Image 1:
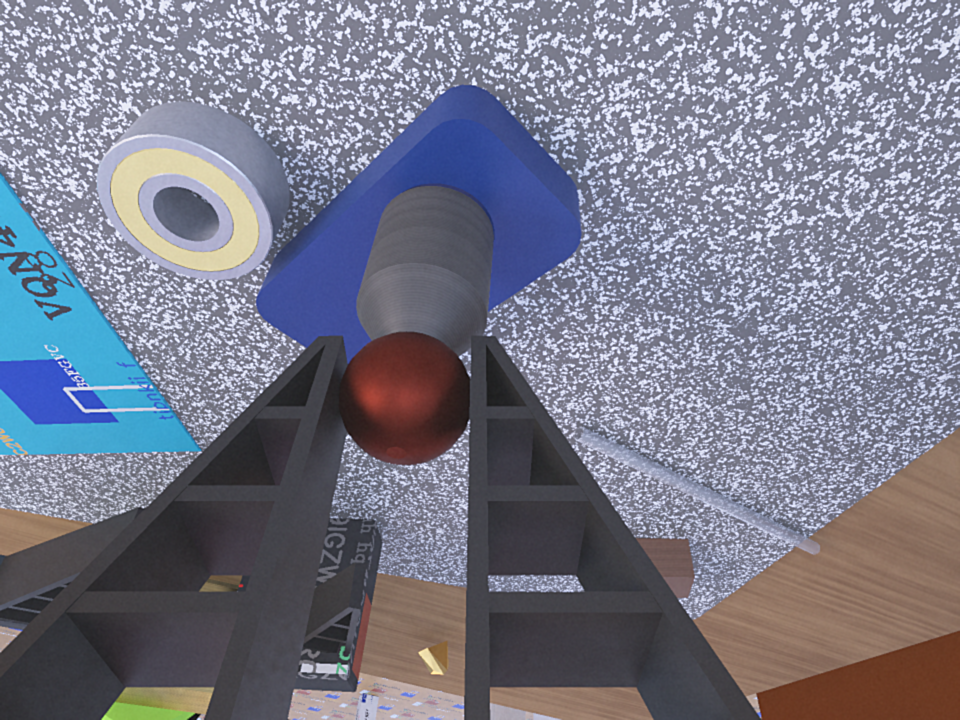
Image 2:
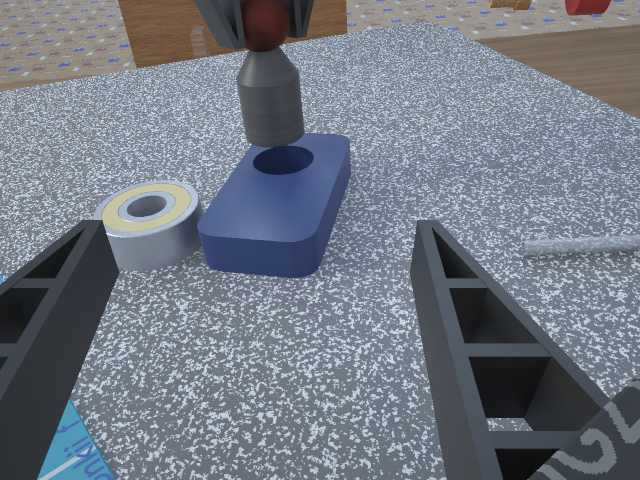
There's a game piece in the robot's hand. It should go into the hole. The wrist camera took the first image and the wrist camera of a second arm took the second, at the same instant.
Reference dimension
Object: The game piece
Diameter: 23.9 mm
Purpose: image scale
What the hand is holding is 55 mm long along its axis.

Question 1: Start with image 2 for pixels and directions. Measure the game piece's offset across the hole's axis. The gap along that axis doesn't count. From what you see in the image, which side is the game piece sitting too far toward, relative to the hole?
The left
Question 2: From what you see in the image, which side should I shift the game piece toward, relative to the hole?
The right
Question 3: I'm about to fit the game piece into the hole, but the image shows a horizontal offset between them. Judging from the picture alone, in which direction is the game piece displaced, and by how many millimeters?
Left, 2 mm.
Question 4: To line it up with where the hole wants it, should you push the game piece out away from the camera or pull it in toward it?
Pull in
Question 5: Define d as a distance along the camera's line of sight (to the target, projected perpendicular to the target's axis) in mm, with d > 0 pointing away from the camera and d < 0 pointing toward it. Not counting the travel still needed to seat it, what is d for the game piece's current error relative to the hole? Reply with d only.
5
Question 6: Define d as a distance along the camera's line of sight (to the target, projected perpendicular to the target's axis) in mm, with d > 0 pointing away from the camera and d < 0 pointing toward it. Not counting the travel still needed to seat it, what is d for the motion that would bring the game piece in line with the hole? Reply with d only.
-5
